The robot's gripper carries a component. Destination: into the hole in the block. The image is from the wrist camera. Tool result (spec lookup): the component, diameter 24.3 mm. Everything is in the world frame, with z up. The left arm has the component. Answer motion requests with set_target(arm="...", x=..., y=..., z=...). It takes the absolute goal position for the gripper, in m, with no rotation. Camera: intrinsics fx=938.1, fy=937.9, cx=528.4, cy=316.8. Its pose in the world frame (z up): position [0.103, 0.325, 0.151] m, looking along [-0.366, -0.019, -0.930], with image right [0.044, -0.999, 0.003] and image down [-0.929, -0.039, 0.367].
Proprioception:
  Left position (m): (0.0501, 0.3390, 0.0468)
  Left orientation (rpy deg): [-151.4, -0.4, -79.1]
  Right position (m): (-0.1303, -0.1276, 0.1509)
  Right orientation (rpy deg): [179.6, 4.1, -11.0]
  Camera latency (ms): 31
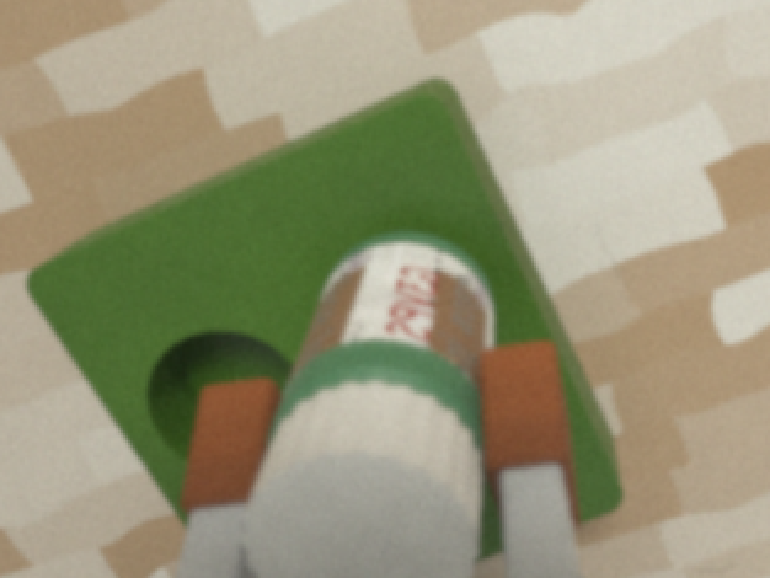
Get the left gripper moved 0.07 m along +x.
set_target(arm="left", x=0.1201, y=0.3390, z=0.0468)
